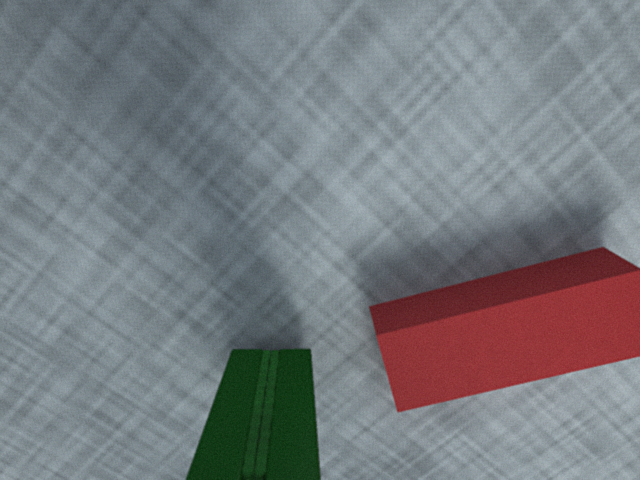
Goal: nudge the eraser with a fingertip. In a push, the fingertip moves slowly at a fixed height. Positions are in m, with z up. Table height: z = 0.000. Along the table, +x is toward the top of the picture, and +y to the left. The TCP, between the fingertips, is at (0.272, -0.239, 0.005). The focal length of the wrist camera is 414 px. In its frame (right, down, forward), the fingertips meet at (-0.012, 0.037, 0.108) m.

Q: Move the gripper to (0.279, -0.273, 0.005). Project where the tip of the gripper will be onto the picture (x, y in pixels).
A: (405, 358)

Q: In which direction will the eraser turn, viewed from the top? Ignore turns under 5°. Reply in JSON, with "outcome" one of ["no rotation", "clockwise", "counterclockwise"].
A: {"outcome": "no rotation"}

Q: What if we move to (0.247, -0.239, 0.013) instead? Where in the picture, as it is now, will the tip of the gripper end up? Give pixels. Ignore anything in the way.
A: (274, 476)

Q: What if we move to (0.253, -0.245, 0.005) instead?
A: (295, 435)
